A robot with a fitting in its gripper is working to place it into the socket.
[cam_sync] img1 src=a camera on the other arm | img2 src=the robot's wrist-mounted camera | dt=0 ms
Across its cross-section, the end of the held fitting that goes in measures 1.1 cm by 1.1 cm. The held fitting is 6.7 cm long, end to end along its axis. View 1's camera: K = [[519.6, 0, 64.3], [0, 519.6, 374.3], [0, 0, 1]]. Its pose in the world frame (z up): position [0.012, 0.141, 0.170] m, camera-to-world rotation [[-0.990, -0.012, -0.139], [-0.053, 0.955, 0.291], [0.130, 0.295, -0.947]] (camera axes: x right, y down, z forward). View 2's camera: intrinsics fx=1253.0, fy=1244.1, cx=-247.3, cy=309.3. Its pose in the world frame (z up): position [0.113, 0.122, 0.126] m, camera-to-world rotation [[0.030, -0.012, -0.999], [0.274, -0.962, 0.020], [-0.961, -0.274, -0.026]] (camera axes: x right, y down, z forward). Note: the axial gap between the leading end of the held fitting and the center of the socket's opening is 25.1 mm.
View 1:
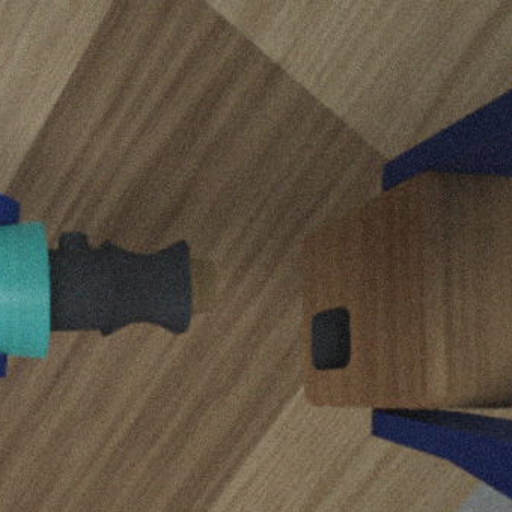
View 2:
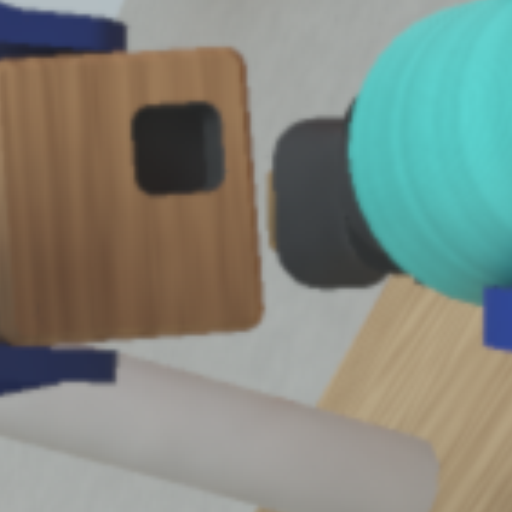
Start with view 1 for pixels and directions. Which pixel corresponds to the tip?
[205, 287]
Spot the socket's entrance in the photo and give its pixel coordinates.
[329, 339]
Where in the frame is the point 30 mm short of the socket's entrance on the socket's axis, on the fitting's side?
[195, 336]
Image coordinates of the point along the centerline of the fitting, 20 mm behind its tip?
[116, 289]
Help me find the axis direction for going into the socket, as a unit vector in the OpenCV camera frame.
[0.99, 0.01, 0.14]
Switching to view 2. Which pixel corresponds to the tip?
[310, 211]
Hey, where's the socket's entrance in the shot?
[178, 148]
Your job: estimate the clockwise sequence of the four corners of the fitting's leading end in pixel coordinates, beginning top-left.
[265, 168], [352, 168], [355, 254], [268, 254]
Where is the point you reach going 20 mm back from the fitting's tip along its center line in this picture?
[400, 182]
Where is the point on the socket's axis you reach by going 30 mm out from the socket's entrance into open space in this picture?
[273, 111]
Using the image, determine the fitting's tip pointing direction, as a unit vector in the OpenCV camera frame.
[-0.02, 0.07, 1.00]
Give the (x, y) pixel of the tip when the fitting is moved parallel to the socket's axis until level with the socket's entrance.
[225, 227]
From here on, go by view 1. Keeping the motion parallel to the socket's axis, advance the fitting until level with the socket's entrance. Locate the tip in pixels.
[311, 291]
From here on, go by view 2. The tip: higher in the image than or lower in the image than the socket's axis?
lower
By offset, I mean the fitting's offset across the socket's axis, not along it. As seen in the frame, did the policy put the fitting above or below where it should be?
Below
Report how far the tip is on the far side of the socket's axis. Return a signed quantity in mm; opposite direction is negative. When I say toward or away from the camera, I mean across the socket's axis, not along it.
3
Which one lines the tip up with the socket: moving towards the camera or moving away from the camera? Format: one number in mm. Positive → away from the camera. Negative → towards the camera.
-3
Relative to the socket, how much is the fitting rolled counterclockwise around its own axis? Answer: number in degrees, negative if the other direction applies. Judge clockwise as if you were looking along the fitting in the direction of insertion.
-3.7
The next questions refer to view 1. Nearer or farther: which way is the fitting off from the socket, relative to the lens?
Farther
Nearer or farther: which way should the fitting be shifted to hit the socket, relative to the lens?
Nearer
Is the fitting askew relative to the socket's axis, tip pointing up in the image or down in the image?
up
